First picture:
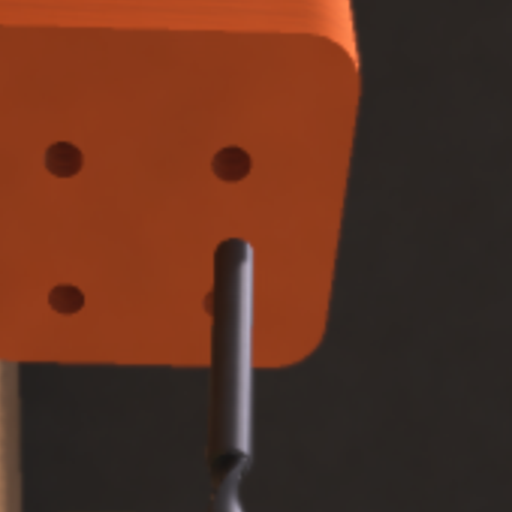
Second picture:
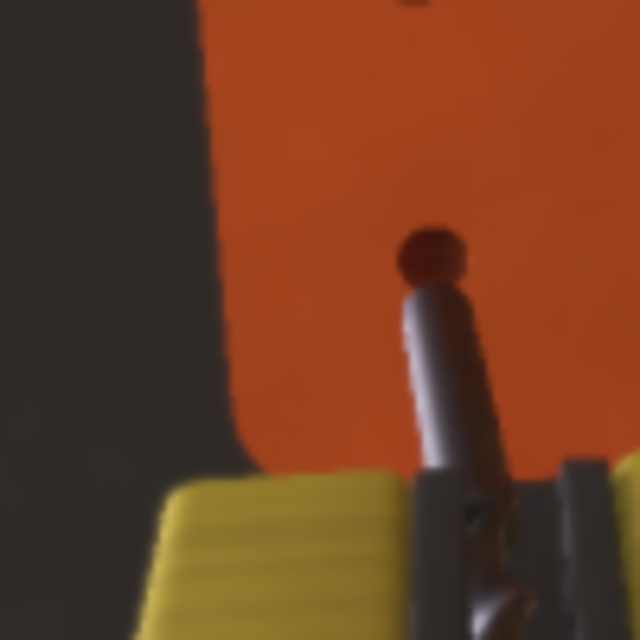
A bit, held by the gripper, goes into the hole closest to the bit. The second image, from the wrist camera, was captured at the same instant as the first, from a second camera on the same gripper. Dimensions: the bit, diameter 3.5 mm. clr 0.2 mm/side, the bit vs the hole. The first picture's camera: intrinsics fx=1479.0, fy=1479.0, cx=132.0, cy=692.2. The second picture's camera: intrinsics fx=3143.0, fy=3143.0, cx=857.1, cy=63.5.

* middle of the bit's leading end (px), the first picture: (233, 252)
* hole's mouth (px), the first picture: (231, 164)
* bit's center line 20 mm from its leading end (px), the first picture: (230, 397)
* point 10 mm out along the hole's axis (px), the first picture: (234, 225)
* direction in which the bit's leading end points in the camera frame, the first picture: [0.06, -0.79, 0.62]
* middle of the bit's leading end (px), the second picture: (437, 312)
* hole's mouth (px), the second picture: (433, 259)
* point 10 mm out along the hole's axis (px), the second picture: (438, 321)
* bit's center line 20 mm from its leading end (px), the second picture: (465, 458)
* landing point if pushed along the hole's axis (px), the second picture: (431, 237)
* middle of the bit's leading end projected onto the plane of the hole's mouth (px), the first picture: (230, 176)

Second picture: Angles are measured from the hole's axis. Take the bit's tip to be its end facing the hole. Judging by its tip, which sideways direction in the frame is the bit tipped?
Left

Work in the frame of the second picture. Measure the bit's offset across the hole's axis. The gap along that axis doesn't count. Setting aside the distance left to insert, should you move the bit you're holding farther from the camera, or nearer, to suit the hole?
Farther

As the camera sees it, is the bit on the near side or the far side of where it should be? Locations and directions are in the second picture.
the near side
